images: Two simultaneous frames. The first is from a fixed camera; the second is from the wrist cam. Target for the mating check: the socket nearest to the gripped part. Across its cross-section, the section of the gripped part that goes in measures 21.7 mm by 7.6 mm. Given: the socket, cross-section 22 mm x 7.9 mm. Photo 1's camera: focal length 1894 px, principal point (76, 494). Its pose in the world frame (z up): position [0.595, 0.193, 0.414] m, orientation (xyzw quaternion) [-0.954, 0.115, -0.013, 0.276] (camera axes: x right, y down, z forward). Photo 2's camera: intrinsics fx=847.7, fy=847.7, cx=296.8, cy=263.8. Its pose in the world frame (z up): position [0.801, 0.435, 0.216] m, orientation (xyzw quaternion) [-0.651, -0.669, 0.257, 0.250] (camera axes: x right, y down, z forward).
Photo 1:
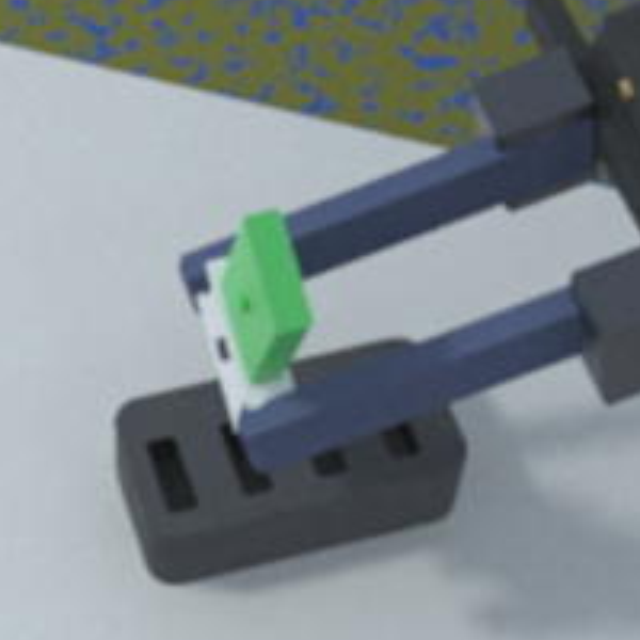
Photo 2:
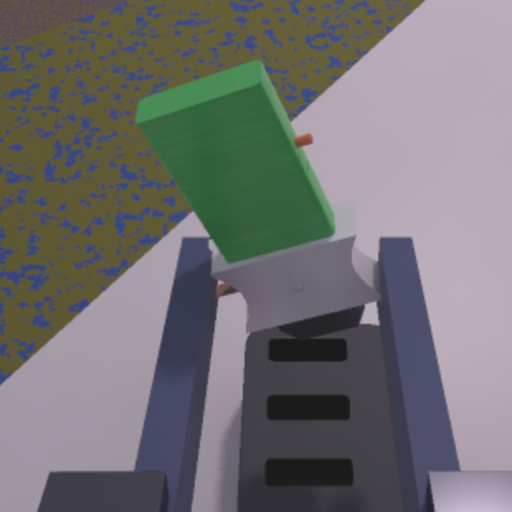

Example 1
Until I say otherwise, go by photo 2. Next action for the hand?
Swing the gripped part's tail end 21° right, pivoting on its tip. Move the gripped part 4.5 mm left and 3.2 mm toward the camera. Then slide it straight in.
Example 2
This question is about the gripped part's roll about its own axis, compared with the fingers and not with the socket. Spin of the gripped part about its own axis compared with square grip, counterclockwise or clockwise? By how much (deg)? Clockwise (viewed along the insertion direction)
0°
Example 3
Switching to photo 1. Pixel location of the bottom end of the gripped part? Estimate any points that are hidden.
(232, 368)
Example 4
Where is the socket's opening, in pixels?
(245, 456)
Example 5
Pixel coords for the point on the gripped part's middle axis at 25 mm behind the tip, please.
(246, 338)
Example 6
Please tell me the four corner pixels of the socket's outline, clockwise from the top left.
(217, 424), (247, 417), (275, 489), (243, 497)
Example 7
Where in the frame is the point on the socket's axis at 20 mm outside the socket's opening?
(249, 410)
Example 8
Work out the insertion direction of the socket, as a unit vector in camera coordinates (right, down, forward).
[0.04, 0.53, 0.85]
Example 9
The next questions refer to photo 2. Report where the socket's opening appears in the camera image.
(308, 407)
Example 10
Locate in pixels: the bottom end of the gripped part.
(329, 324)
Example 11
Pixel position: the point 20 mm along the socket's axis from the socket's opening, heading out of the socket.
(309, 363)
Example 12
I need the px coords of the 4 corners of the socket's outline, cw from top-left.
(267, 395), (349, 395), (350, 420), (266, 420)
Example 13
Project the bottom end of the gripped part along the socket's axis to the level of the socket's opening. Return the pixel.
(325, 398)
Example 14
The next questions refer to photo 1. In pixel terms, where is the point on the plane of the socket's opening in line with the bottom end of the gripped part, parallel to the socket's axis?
(228, 444)
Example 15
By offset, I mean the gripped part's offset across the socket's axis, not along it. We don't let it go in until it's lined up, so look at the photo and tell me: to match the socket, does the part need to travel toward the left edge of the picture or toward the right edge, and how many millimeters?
Toward the right edge, 4.4 mm
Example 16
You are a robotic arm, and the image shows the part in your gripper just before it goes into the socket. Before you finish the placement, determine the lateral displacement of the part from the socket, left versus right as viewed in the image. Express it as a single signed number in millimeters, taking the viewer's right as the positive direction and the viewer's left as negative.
-4.4 mm
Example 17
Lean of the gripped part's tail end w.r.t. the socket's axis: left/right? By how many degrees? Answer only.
6° right
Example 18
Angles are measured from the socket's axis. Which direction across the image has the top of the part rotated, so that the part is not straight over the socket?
Right
